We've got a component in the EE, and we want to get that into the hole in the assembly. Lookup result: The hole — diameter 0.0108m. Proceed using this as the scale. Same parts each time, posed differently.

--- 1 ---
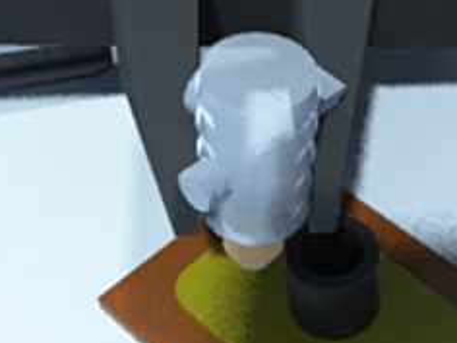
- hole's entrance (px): [331, 250]
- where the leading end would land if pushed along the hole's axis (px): [254, 267]
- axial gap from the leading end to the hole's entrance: 3.0 mm

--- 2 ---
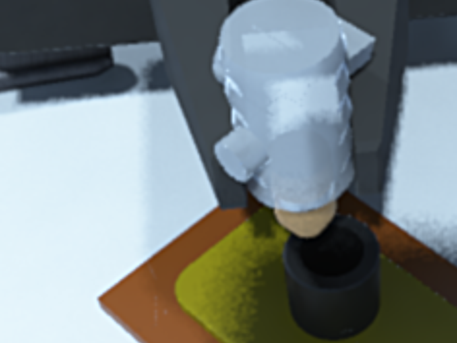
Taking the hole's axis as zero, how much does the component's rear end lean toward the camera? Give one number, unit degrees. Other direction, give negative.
1
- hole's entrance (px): [331, 250]
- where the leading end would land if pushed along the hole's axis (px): [310, 254]
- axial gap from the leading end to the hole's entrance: 8.3 mm

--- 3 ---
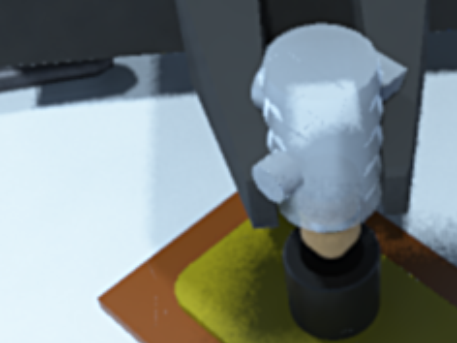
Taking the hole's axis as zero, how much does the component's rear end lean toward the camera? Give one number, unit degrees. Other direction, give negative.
0
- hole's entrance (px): [331, 250]
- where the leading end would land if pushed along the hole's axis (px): [331, 250]
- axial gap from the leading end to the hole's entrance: 1.7 mm

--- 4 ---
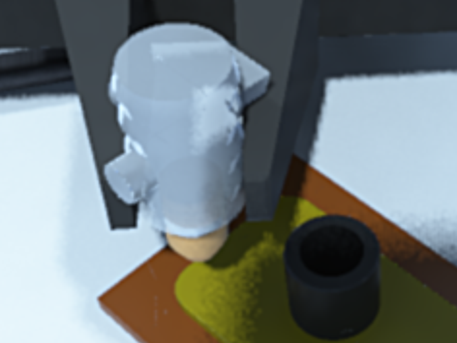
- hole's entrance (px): [331, 250]
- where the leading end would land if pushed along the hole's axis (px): [202, 260]
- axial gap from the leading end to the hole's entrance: 3.3 mm

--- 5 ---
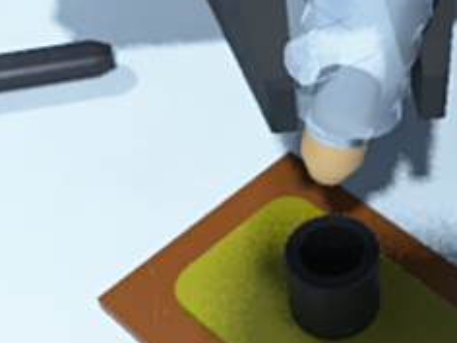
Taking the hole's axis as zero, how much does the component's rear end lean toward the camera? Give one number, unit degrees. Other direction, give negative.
-6
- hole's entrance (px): [331, 250]
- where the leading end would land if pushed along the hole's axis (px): [331, 248]
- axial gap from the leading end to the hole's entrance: 19.0 mm
